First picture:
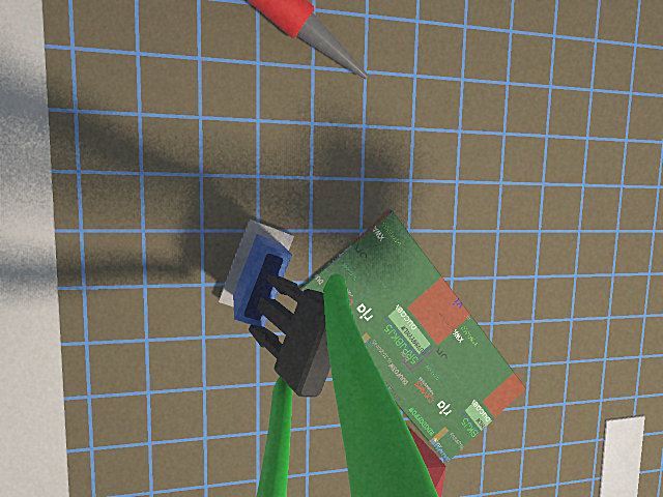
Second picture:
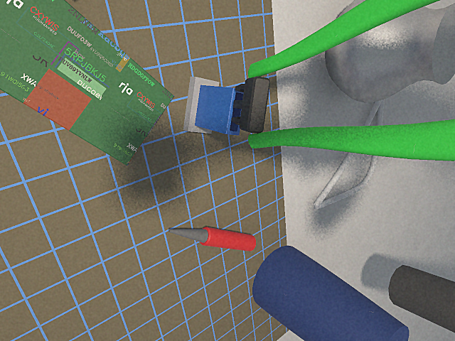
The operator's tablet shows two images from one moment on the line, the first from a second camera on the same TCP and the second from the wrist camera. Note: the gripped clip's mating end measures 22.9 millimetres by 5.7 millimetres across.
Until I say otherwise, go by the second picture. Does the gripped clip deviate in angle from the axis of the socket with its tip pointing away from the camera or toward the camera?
away
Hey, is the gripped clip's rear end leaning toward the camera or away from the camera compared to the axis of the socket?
toward
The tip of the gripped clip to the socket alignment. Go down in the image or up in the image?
down
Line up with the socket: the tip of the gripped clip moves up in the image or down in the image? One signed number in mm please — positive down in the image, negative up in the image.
4.7
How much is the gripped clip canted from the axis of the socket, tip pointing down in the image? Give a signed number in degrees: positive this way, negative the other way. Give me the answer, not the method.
1
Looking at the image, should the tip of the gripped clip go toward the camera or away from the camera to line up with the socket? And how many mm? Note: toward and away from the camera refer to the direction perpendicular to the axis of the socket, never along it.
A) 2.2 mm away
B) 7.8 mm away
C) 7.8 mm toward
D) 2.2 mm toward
A
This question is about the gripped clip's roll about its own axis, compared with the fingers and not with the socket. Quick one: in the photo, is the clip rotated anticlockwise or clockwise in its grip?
It's rotated clockwise in its grip.
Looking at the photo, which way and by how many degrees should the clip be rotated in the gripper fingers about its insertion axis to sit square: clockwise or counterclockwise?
counterclockwise, 4°
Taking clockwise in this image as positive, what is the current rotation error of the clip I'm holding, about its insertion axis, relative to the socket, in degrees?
-2°
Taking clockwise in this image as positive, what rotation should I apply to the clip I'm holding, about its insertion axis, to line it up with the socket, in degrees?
+2°
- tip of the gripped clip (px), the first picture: (265, 303)
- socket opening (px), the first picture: (263, 287)
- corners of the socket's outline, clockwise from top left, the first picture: (267, 252), (284, 258), (259, 321), (242, 316)
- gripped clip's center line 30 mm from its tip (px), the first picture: (310, 341)
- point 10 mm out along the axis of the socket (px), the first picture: (265, 293)
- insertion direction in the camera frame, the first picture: [-0.22, -0.12, 0.97]
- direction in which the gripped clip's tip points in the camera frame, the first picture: [-0.55, -0.27, 0.79]
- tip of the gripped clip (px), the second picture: (237, 104)
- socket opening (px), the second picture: (236, 112)
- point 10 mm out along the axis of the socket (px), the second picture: (247, 114)
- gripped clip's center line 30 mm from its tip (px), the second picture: (253, 105)
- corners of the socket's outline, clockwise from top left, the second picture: (235, 92), (243, 93), (237, 131), (229, 130)
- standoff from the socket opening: 2.7 mm
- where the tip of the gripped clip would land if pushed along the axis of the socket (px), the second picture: (235, 104)
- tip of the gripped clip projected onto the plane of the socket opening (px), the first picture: (264, 301)
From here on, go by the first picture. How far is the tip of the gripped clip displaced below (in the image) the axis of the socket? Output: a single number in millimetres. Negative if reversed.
5.2
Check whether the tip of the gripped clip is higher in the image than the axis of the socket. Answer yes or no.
no
